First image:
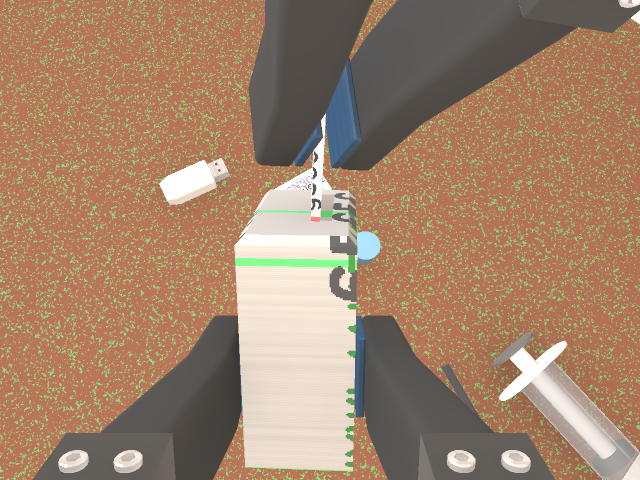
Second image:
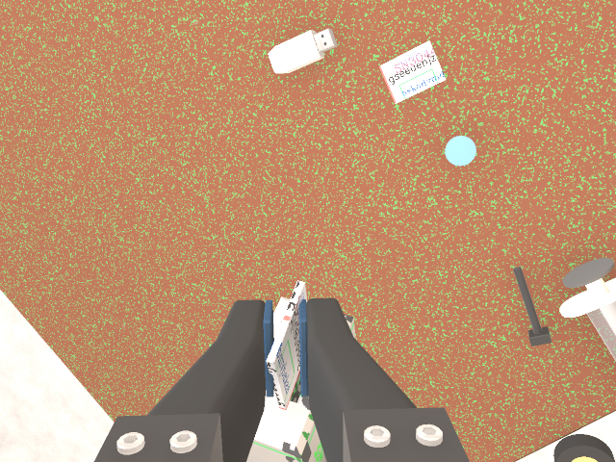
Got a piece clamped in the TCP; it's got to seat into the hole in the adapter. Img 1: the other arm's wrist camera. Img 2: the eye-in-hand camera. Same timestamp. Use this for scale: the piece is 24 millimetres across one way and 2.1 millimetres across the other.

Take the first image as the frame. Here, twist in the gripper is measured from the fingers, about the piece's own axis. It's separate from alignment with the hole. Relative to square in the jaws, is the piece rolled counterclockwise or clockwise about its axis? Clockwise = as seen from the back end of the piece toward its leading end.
clockwise

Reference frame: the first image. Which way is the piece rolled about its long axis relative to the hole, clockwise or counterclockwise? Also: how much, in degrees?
counterclockwise, 3.3 degrees

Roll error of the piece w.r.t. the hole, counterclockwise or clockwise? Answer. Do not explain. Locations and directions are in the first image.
counterclockwise

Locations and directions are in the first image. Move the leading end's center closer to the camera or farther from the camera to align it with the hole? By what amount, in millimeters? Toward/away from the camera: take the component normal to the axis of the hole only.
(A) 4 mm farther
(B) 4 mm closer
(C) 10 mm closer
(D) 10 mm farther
A

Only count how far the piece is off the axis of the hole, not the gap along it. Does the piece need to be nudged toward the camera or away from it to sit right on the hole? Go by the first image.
Away from it

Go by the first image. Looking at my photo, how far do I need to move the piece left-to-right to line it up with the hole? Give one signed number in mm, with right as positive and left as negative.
+2 mm

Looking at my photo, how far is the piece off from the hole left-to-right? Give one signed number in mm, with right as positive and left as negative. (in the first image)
-2 mm

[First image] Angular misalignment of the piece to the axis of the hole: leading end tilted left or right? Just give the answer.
left
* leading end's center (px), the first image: x=315, y=207
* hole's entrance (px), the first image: x=325, y=206
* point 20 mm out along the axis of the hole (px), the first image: x=325, y=124
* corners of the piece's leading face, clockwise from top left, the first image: x=311, y=195, x=319, y=196, x=320, y=221, x=310, y=221
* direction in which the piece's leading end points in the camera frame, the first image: [-0.05, 0.95, 0.31]
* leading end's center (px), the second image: x=296, y=371
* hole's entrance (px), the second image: x=308, y=362
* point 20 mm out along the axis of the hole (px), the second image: x=300, y=330
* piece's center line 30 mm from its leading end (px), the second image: x=287, y=323
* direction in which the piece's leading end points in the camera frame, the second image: [0.07, 0.61, 0.79]
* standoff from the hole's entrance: 1 mm
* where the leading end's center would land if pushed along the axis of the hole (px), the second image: x=296, y=372
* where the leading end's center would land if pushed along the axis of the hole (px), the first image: x=315, y=210

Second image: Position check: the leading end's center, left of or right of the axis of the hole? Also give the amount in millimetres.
left, 4 mm
